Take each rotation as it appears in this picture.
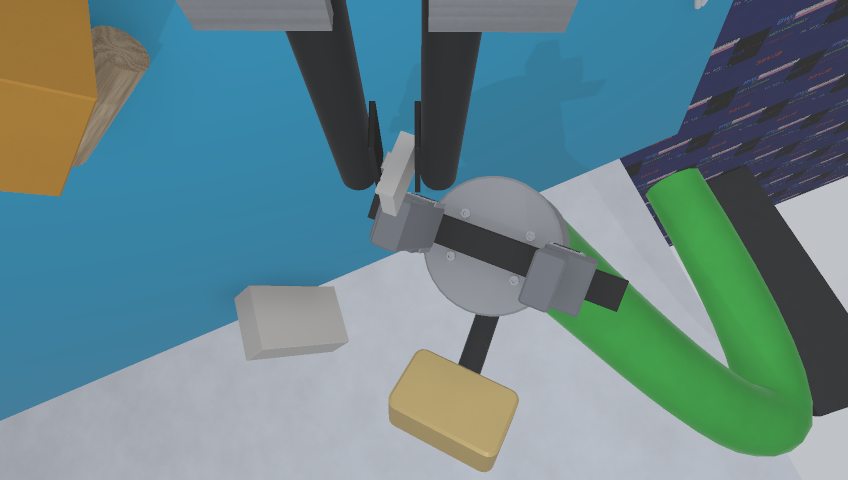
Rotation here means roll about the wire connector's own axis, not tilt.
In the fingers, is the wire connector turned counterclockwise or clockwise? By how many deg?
Clockwise, 20.6°
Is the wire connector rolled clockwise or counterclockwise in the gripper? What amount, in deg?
Clockwise, 20.6°
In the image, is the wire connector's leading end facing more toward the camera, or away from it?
Away
